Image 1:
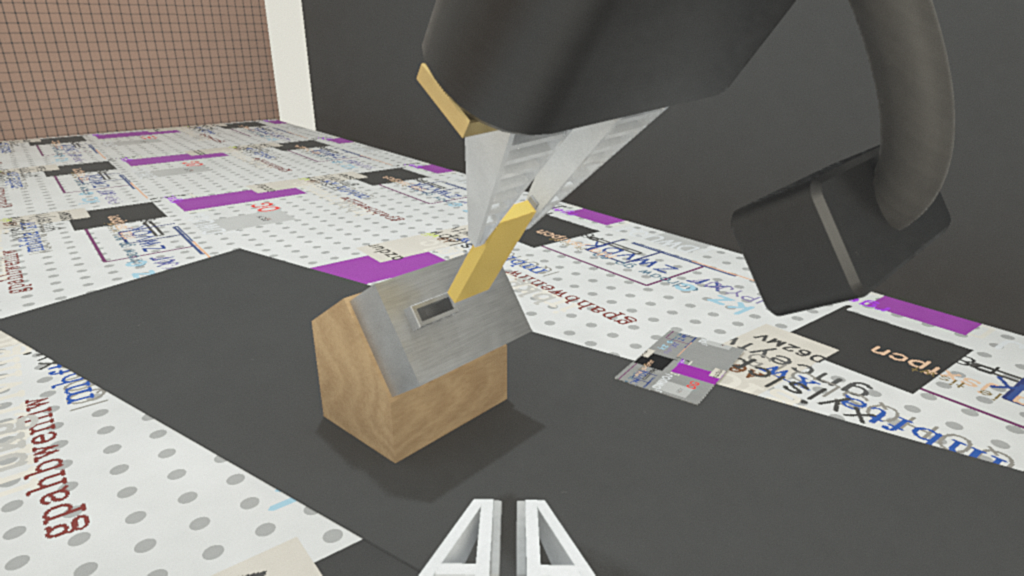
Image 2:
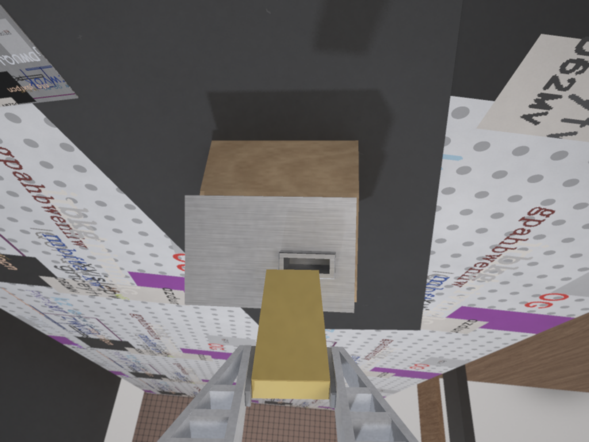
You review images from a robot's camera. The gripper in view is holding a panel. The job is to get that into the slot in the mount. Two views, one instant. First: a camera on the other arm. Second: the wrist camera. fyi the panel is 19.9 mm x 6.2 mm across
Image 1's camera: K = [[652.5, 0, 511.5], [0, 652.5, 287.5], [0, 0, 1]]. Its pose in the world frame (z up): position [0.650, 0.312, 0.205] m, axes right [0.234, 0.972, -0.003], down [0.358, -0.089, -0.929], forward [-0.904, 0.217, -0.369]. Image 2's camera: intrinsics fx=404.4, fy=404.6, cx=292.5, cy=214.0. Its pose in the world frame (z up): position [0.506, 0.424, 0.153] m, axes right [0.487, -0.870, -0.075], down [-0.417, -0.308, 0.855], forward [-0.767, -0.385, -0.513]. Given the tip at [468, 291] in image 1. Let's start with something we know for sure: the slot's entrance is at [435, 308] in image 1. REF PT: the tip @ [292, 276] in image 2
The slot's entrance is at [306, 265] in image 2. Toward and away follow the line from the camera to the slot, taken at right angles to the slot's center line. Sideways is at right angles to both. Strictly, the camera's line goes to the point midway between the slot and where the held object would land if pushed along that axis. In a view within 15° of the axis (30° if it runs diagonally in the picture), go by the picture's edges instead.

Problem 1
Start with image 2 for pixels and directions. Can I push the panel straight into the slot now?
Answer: Not yet. Tilt the panel's back end 5.8 deg to the left and 19.2 deg toward the top of the picture, pivoting on its tip. Move the panel 3.5 mm to the right. Then push it straight in.
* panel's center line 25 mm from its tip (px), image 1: [486, 258]
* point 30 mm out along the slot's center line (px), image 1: [471, 289]
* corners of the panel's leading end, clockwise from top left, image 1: [447, 292], [481, 279], [488, 289], [454, 303]
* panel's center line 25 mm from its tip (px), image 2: [291, 316]
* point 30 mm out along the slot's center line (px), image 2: [299, 279]
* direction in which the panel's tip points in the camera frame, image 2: [0.01, -0.37, 0.93]
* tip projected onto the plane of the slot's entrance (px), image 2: [298, 266]
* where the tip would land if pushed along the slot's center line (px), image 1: [440, 306]
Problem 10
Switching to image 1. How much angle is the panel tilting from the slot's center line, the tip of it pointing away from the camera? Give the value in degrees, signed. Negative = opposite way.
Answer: 4.3
